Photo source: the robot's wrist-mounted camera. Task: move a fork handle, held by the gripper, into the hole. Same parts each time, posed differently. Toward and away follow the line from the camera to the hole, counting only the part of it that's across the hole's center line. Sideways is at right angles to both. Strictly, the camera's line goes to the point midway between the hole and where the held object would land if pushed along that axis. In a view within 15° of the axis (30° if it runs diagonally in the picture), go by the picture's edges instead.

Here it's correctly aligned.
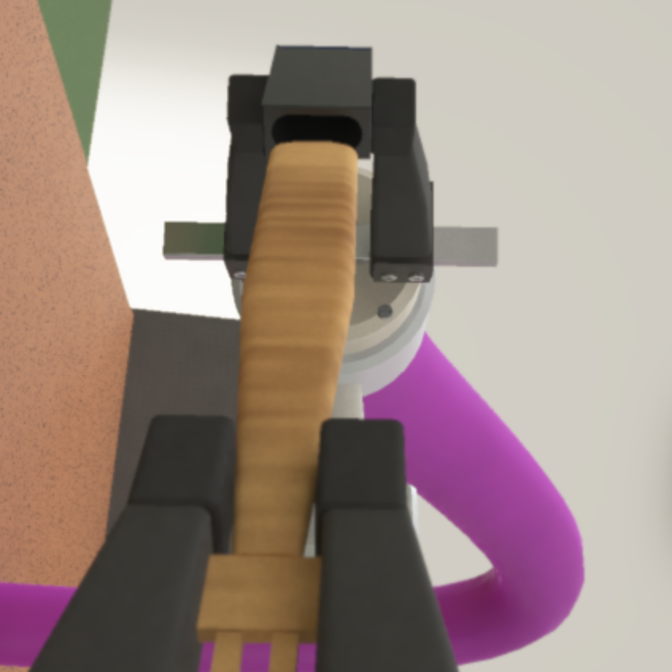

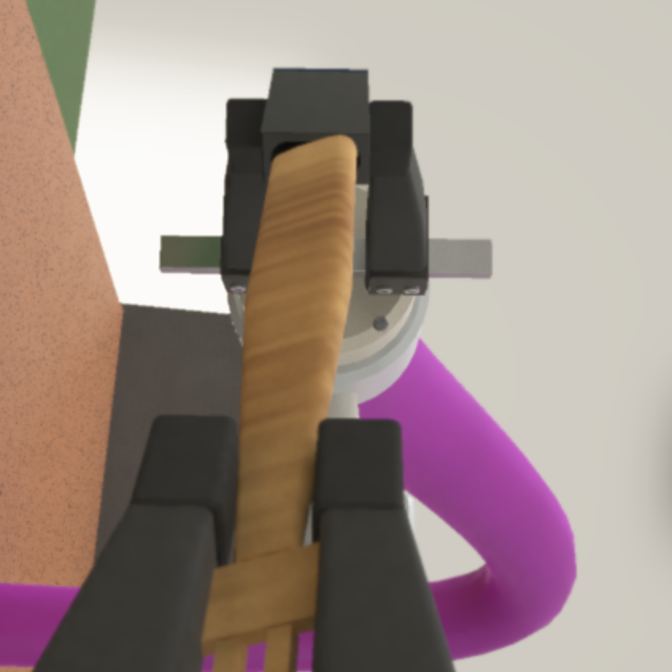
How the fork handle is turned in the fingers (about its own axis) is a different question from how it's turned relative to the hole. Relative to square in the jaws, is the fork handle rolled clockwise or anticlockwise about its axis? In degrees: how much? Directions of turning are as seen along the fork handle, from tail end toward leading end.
Anticlockwise, 21°

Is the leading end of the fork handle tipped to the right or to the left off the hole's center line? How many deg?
Right, 1°

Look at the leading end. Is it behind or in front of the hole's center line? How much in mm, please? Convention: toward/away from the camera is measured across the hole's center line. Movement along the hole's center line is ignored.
In front, 5.2 mm

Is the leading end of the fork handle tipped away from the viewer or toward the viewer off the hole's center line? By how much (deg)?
Away, 1°
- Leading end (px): (314, 151)
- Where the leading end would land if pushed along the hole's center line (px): (316, 135)
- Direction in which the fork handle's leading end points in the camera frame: [0.00, -0.57, 0.82]

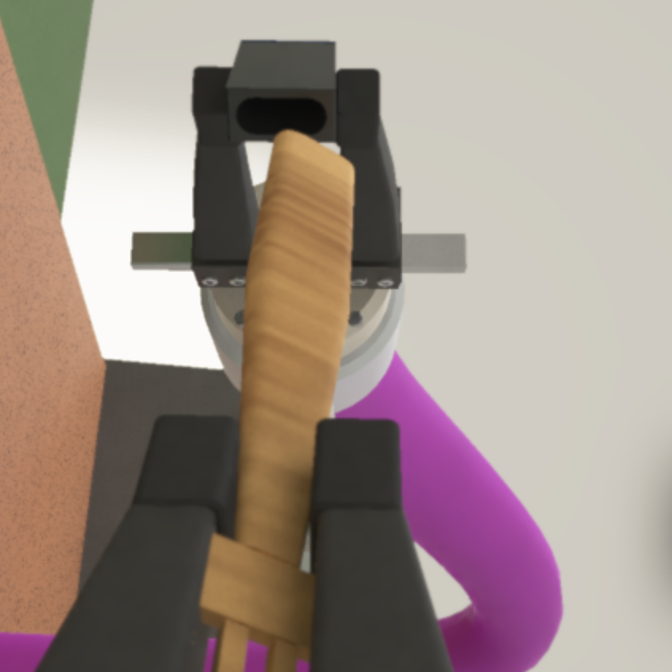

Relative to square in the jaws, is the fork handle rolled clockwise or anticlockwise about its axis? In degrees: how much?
Clockwise, 29°

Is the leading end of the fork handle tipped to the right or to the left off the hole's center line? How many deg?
Right, 1°

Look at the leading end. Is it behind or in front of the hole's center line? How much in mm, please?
Behind, 2.2 mm

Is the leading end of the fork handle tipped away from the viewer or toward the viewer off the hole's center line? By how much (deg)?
Toward, 3°

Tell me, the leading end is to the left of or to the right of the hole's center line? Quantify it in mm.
Right, 7.2 mm
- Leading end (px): (314, 151)
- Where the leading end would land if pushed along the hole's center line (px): (315, 131)
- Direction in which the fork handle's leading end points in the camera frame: [0.00, -0.57, 0.82]

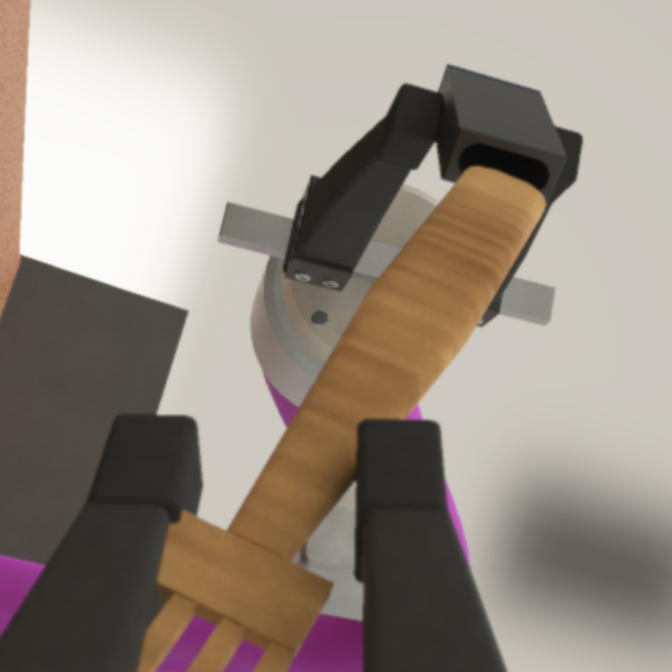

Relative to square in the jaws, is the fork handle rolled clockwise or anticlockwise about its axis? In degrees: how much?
Clockwise, 14°

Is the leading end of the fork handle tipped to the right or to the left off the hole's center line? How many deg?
Right, 19°

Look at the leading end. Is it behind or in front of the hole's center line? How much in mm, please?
Behind, 1.7 mm

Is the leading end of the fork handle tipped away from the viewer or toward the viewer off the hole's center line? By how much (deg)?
Away, 9°

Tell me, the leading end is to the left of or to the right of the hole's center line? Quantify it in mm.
0.0 mm
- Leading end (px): (508, 185)
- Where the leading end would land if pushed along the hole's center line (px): (506, 177)
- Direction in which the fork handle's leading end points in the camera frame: [0.35, -0.49, 0.80]

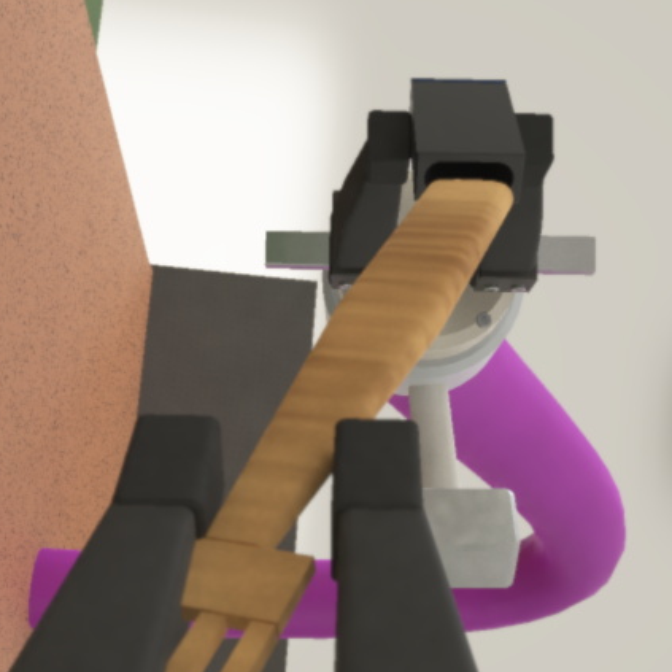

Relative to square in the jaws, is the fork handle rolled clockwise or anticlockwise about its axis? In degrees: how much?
Anticlockwise, 6°

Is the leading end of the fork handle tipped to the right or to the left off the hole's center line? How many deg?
Right, 16°

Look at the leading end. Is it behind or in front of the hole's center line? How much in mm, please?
In front, 3.7 mm

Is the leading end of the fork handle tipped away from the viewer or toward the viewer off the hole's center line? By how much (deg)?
Away, 10°

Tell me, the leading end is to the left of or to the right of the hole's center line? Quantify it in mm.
Right, 0.7 mm
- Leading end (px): (474, 189)
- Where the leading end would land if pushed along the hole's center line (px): (469, 161)
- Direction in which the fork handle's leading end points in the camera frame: [0.31, -0.49, 0.82]

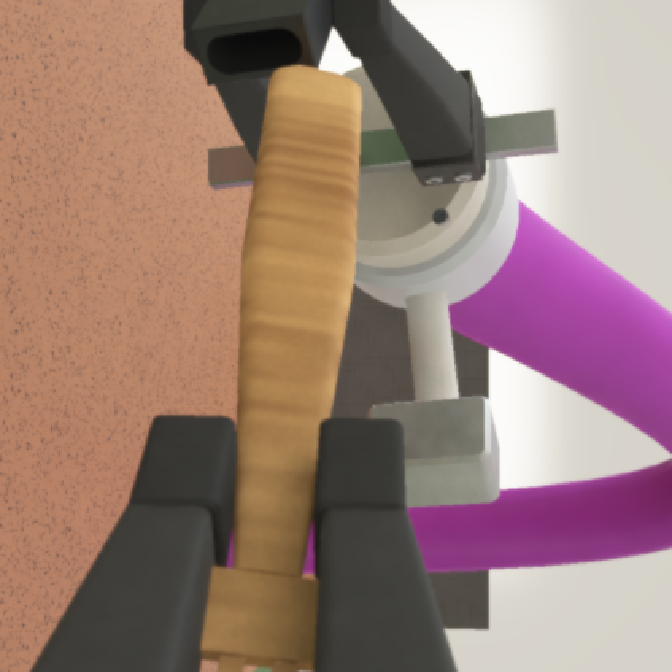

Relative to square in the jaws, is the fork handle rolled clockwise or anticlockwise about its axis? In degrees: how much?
Clockwise, 10°

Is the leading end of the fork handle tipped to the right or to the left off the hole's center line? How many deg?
Left, 6°

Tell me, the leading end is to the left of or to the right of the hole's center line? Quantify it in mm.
Right, 12.4 mm
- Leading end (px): (317, 77)
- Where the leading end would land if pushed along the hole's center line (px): (318, 73)
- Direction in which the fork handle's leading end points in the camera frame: [0.01, -0.69, 0.72]

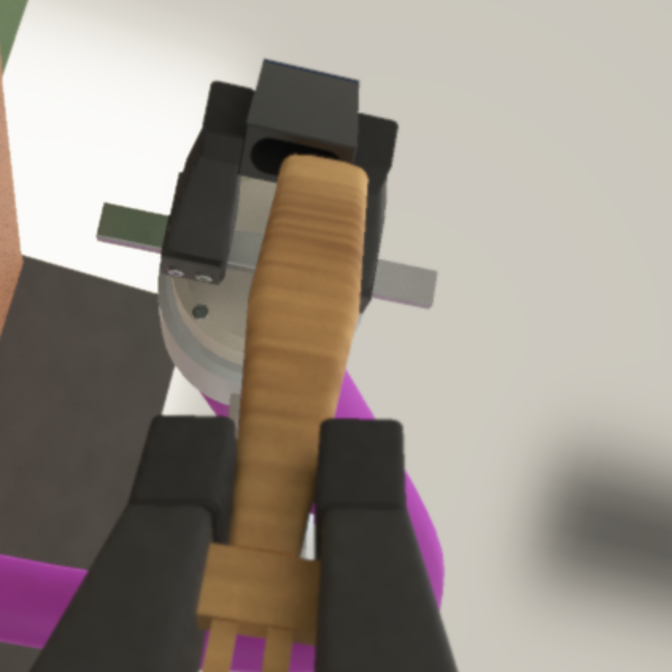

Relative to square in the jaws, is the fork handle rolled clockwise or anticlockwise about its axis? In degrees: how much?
Clockwise, 10°

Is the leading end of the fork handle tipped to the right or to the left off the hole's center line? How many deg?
Right, 1°

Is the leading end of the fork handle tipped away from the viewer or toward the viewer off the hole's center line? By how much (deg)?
Away, 2°

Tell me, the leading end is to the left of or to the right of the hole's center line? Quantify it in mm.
Right, 5.7 mm
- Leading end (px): (325, 167)
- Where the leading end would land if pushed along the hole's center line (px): (325, 164)
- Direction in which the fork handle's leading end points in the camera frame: [0.02, -0.54, 0.84]

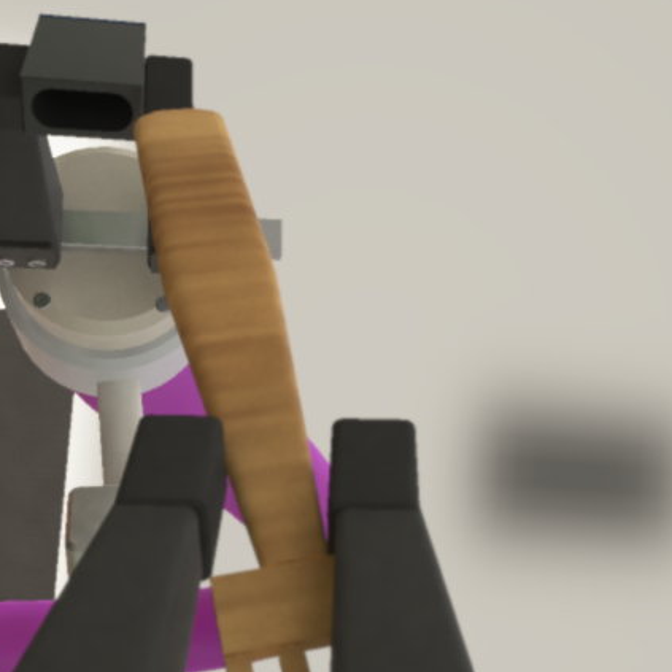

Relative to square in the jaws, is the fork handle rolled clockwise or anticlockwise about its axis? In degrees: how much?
Clockwise, 1°

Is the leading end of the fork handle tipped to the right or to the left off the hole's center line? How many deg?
Left, 6°

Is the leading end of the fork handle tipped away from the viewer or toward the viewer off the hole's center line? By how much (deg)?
Toward, 3°

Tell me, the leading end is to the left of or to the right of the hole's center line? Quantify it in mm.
Right, 17.0 mm
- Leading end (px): (177, 118)
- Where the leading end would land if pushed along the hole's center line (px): (176, 113)
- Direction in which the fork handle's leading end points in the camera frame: [-0.25, -0.62, 0.75]
